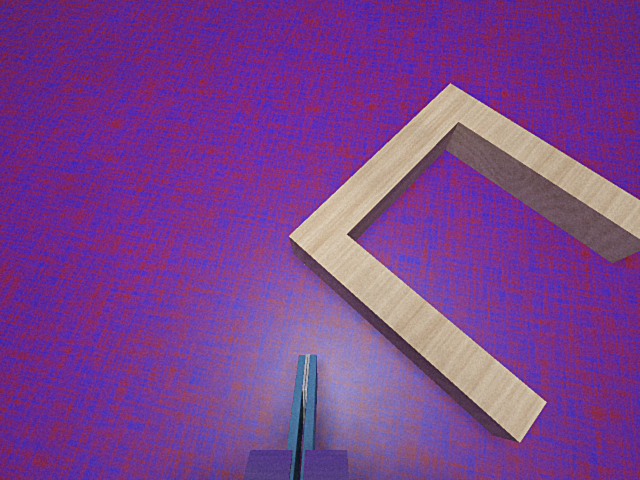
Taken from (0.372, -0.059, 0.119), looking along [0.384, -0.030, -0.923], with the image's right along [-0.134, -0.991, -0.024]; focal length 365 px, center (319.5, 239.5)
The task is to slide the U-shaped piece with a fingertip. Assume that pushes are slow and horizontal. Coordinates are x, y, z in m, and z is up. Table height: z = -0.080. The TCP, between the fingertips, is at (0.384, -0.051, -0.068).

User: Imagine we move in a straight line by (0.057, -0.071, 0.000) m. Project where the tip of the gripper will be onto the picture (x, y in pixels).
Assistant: (423, 241)

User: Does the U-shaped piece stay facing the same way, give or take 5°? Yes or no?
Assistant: Yes
